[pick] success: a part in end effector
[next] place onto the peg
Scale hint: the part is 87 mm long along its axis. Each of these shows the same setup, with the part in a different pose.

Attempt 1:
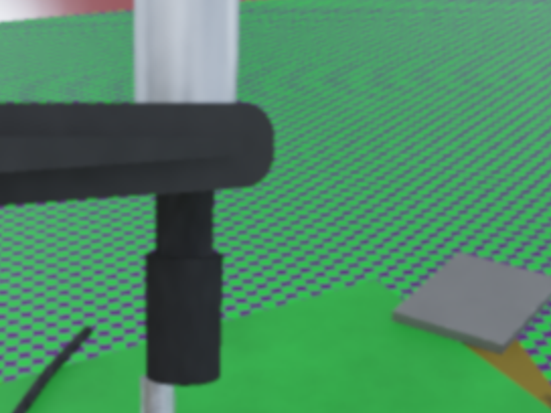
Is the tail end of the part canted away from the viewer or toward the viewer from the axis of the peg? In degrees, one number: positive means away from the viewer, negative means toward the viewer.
-2

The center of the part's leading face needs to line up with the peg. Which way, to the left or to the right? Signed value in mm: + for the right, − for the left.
-5

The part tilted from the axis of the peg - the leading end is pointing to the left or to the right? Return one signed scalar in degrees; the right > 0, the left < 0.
-2

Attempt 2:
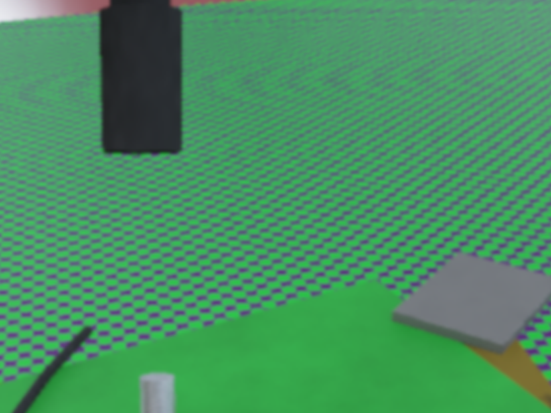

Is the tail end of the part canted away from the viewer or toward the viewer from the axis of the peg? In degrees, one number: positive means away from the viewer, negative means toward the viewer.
1

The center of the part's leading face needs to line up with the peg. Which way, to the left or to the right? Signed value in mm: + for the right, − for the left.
2

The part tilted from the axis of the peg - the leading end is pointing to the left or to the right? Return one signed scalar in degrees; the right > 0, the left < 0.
-1

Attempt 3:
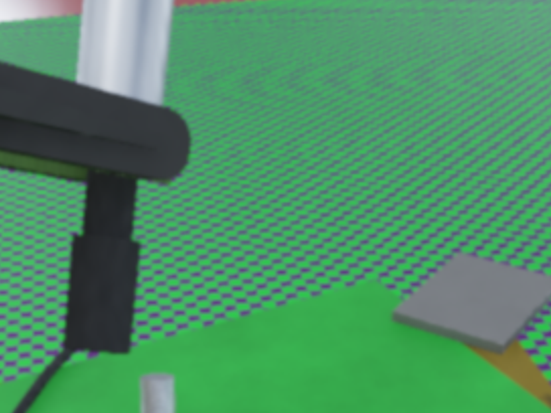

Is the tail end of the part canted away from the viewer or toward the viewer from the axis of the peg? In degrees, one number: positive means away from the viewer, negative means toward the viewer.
6

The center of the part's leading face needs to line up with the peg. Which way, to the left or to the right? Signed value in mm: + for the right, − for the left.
13

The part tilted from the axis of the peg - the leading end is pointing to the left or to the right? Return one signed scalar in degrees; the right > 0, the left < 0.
-8

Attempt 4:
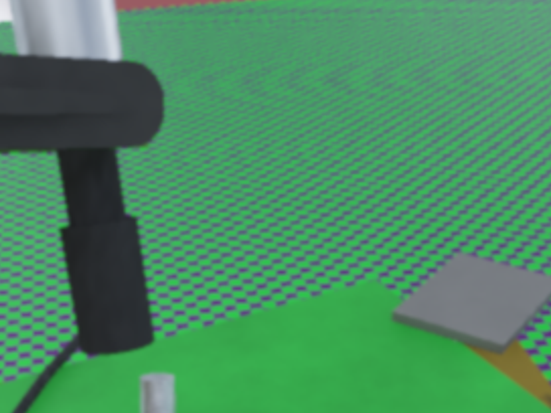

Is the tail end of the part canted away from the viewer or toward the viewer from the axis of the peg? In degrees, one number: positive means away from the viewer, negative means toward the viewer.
-2

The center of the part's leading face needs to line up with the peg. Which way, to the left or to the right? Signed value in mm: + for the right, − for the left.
8

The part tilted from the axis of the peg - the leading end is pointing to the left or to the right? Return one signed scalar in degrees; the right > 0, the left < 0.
7

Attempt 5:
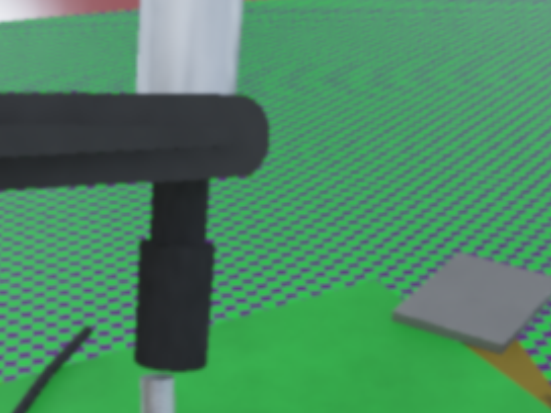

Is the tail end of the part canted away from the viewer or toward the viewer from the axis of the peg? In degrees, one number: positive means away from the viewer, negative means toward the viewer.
-2

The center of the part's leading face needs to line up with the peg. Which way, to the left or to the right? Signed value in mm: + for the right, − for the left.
-3

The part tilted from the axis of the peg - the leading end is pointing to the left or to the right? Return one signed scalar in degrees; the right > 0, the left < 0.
-5

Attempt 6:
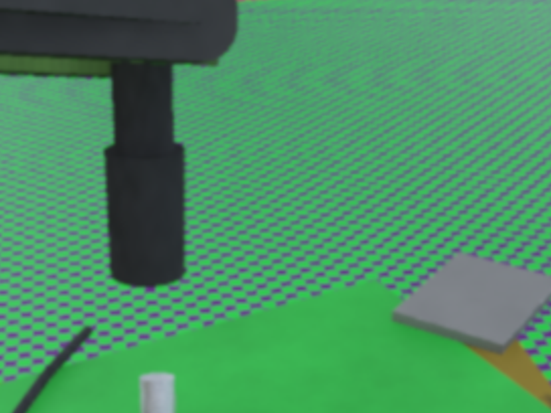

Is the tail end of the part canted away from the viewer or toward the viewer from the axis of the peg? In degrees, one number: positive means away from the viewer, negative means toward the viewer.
-14

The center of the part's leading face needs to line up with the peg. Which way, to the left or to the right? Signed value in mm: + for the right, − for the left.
1

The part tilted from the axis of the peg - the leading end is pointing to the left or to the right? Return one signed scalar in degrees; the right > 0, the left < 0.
0

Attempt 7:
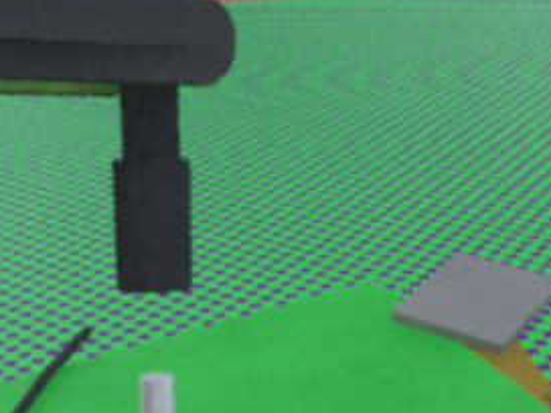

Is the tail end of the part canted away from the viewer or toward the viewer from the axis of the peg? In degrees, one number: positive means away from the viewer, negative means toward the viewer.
0

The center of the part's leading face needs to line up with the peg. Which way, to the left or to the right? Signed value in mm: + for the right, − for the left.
0

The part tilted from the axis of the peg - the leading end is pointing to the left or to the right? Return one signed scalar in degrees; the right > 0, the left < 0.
0

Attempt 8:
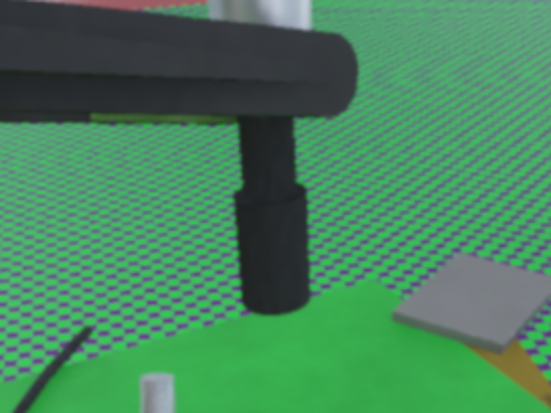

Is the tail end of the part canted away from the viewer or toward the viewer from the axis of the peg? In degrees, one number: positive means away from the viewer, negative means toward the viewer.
-18

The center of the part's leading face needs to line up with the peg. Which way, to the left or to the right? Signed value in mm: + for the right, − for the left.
-25

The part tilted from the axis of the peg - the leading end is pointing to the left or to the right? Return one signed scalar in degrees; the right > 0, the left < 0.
5
